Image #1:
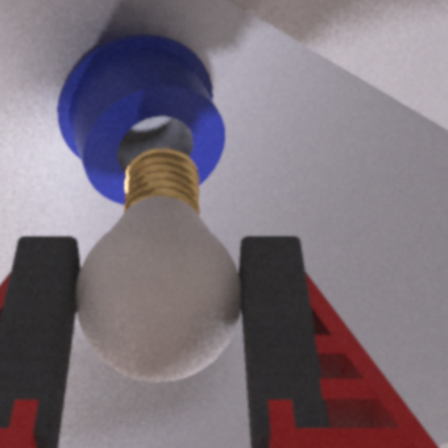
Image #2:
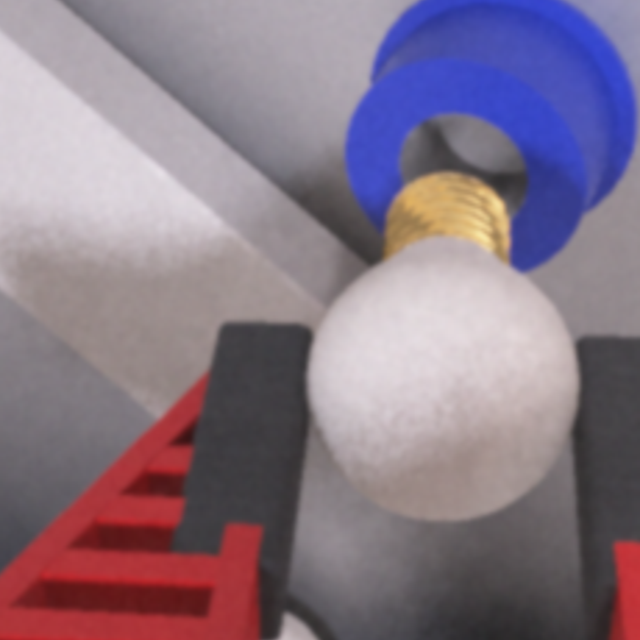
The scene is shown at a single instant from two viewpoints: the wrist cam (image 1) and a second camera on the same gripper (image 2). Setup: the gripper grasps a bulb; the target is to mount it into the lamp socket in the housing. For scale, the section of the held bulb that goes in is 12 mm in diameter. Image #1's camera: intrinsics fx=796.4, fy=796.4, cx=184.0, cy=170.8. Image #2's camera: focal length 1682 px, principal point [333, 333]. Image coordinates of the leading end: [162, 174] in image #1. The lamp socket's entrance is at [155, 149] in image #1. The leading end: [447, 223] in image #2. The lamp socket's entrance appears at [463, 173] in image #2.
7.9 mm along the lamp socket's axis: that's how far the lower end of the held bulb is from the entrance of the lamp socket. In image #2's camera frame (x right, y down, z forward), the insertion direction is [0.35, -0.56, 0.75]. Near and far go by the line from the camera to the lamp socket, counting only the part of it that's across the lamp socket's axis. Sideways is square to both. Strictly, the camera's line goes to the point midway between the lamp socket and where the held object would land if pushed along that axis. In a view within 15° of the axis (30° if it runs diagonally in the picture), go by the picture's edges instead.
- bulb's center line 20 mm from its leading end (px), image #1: [160, 264]
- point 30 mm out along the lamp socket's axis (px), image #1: [210, 270]
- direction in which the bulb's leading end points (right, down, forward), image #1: [0.00, -0.64, 0.77]
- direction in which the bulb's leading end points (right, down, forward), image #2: [0.07, -0.58, 0.81]
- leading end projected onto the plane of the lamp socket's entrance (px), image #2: [471, 182]
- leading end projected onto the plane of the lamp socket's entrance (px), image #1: [150, 146]
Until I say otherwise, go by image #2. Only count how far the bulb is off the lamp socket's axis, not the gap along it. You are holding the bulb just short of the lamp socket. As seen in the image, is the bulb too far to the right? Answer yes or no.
Yes
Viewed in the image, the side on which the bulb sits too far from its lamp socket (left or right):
Right
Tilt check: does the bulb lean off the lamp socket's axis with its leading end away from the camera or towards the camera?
away
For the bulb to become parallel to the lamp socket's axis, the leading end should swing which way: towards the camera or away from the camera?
towards
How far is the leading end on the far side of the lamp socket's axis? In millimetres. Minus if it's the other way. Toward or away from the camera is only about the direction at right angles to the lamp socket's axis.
0.4
